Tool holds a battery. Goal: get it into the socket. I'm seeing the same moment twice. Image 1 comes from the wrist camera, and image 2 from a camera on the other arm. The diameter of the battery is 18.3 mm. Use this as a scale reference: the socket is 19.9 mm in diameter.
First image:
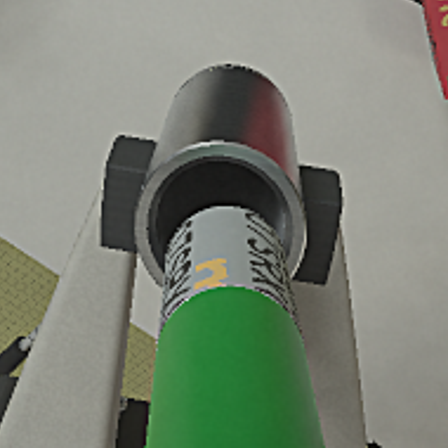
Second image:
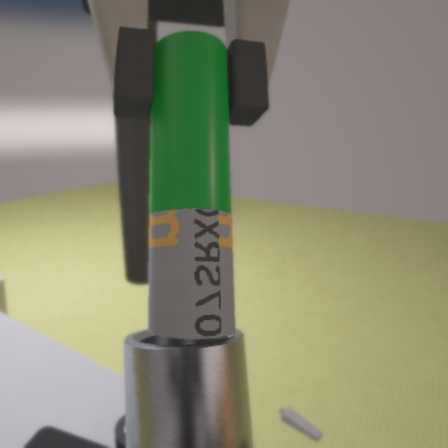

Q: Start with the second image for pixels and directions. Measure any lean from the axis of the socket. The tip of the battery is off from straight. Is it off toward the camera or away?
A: toward

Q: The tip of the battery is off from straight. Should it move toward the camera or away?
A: away

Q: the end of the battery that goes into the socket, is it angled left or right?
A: left

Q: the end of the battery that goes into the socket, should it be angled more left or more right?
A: right

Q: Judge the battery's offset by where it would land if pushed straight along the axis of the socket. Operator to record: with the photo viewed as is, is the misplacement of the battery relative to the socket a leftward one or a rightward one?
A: Rightward

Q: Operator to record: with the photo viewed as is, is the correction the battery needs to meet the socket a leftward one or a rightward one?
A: Leftward

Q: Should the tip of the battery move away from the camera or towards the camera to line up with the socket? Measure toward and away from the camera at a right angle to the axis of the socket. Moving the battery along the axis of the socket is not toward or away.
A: away

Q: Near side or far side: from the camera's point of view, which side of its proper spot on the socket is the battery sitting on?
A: Near side
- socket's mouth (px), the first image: (219, 228)
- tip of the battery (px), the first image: (226, 265)
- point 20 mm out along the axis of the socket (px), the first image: (212, 298)
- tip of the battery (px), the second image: (191, 332)
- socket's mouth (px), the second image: (183, 333)
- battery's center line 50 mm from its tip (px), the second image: (189, 109)
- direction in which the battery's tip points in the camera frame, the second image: [0.00, 0.98, -0.21]
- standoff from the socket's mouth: 1 mm
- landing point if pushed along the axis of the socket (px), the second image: (191, 337)
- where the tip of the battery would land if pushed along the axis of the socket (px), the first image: (226, 261)
